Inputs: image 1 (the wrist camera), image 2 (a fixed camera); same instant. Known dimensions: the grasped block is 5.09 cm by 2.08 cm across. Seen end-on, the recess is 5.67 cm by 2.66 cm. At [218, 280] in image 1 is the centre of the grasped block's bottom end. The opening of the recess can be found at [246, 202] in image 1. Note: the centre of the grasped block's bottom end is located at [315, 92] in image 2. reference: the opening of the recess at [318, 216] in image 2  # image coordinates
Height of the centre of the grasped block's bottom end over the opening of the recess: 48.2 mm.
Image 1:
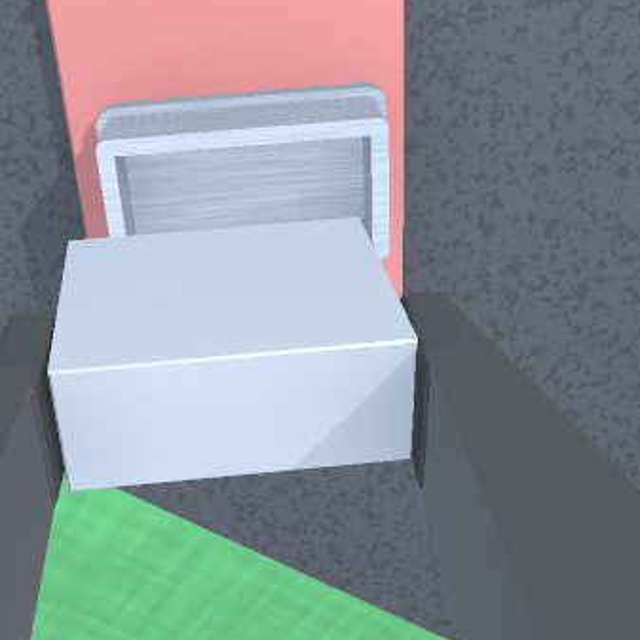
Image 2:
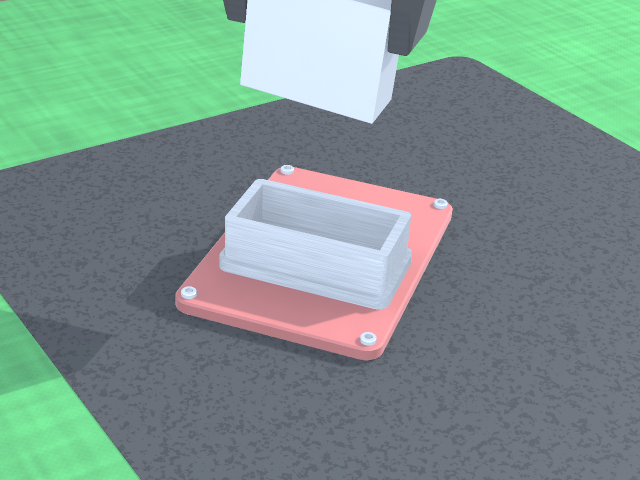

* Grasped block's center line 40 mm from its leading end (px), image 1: [236, 407]
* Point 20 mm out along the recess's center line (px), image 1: [248, 239]
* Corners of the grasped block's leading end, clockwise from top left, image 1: [68, 239], [358, 216], [357, 318], [84, 342]
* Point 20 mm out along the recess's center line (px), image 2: [321, 170]
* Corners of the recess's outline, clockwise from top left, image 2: [262, 184], [400, 215], [379, 250], [236, 216]
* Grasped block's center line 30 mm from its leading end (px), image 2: [325, 16]
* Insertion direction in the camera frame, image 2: [-0.05, 0.84, 0.54]
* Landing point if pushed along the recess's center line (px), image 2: [309, 206]
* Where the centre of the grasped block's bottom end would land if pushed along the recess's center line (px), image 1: [220, 184]
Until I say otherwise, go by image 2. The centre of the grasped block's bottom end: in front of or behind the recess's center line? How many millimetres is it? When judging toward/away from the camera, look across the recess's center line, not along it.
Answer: Behind, 6 mm
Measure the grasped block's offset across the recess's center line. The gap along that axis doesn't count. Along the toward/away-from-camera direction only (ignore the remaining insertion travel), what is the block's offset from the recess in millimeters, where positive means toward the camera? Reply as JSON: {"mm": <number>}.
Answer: {"mm": -6}
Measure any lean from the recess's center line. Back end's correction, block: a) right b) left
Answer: b
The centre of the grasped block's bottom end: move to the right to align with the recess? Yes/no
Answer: Yes
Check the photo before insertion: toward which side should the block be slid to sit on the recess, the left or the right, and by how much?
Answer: The right, 4 mm
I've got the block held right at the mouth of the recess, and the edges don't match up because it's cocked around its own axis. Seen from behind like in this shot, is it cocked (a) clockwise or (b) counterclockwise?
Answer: a
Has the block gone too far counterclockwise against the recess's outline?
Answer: No
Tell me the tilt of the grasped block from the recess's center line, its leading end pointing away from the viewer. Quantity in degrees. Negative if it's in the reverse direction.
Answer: 2.2
